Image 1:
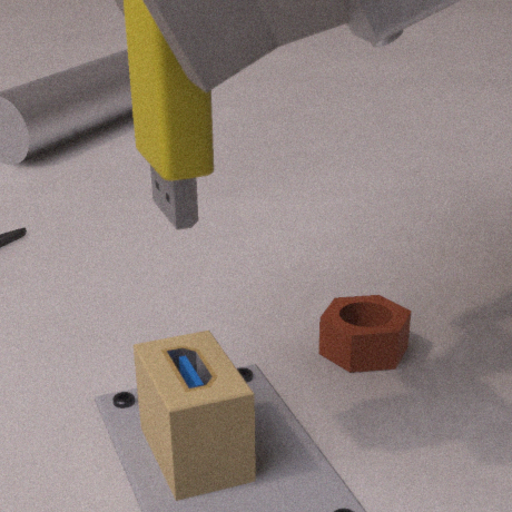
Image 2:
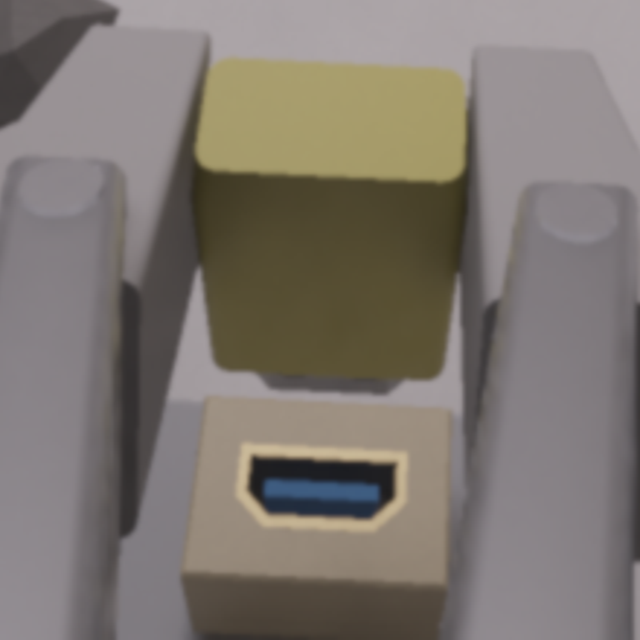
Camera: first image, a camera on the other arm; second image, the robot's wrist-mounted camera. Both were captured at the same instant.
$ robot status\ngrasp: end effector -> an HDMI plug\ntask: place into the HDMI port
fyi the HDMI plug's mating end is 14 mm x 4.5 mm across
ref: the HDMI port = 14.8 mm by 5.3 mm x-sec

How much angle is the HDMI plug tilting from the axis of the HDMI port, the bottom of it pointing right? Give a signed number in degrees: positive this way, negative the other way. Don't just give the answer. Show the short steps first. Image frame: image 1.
Bottom at (177, 214)
20 mm back along its center line: (169, 92)
If it were straight, that would be at (169, 92)
The difference has a component of 0.0 px left
At about 6.37 px/mm, that's 0.0 / 6.37 = 0.0 mm
Its back end leans asin(0.0 / 20) = 0° that way
Answer: 0
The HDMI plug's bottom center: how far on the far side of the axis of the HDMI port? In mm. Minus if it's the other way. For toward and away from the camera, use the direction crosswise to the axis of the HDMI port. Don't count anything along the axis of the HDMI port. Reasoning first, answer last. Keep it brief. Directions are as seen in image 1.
Image 1: bottom at (177, 214), HDMI port at (190, 366)
Image 2: bottom at (331, 365), HDMI port at (321, 487)
Let g be the gap along the axis, d the offset away from image 1's camera, and s the offset to the right in image 1
s ≈ -0.8 mm
In image 1 it looks 26.0 mm out along the axis: 0.86 g + 0.51 d = 26.0
In image 2 it looks 0.8 mm across the axis (right is positive): 0.93 d - 0.35 s = 0.8
Solving: g = 29.9 mm, d = 0.6 mm
Answer: 0.6
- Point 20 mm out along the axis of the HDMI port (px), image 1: (185, 268)
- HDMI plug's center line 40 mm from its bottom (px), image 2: (333, 136)
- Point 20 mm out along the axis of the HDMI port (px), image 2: (321, 414)
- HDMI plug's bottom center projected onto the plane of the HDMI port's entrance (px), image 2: (329, 481)
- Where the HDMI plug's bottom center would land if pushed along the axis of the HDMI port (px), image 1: (186, 365)
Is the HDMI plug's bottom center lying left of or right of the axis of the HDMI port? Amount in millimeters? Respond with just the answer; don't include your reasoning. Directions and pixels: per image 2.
Right, 0.8 mm
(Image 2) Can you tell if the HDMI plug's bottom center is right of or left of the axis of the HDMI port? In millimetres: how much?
Right, 0.8 mm
